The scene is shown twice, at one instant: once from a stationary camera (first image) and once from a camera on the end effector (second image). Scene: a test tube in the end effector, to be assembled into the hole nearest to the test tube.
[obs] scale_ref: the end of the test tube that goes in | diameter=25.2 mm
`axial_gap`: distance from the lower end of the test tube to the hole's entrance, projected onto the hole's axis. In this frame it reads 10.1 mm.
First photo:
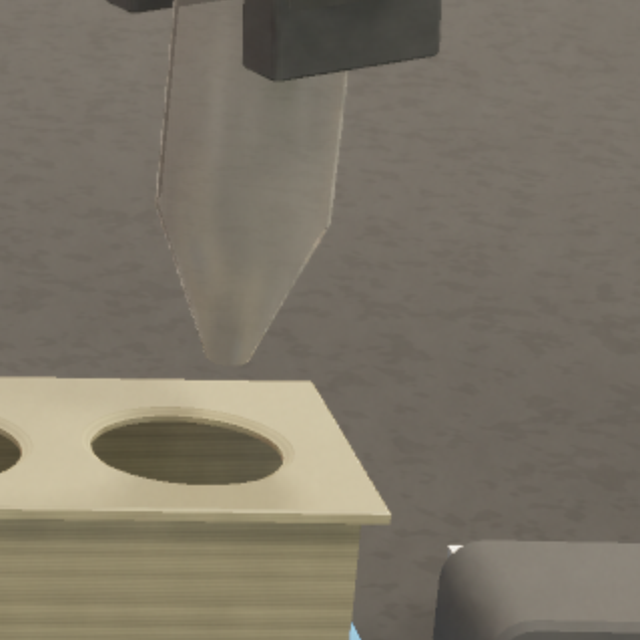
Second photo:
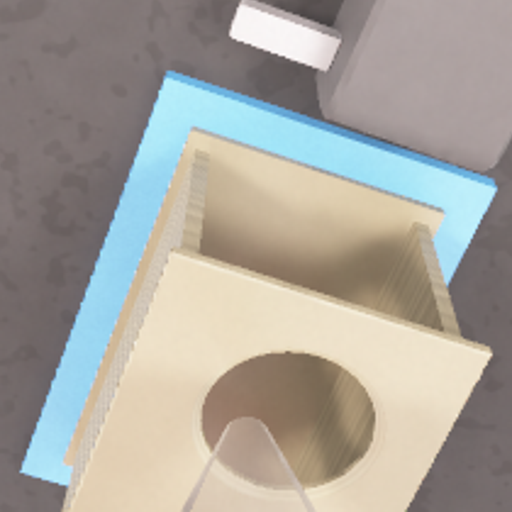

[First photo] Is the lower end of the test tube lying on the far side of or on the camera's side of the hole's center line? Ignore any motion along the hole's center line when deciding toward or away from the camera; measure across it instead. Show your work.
The first photo: tip at (227, 357), hole at (187, 444)
The second photo: tip at (246, 434), hole at (288, 427)
Let g be the gap along the axis, d the offset away from the first photo's camera, and s the offset to the right in the first photo
s ≈ 4.8 mm
In the first photo it looks 13.2 mm out along the axis: 0.93 g + 0.36 d = 13.2
In the second photo it looks -6.0 mm across the axis (right is positive): -0.83 d + 0.55 s = -6.0
Solving: g = 10.2 mm, d = 10.4 mm
So: far side
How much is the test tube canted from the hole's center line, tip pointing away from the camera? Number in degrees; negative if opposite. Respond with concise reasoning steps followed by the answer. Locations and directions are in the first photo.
Tip at (227, 357)
30 mm back along its center line: (247, 163)
If it were straight, that would be at (243, 161)
The difference has a component of 1.6 px towards the camera
At about 1.86 px/mm, that's 1.6 / 1.86 = 0.9 mm
Its tail end leans asin(0.9 / 30) = 2° that way, so its tip points away from the camera
So: 2
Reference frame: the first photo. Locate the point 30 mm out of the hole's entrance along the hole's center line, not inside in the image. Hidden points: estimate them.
(202, 247)
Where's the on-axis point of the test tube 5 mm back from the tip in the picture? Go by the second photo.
(246, 465)
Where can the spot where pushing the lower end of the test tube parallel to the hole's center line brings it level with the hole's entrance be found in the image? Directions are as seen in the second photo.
(247, 378)
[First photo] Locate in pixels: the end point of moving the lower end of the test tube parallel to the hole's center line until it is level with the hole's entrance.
(222, 422)
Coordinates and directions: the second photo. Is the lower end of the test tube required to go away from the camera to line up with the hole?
yes
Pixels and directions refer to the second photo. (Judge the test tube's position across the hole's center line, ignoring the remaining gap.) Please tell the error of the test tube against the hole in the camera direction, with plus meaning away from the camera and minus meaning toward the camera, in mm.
-9.6 mm
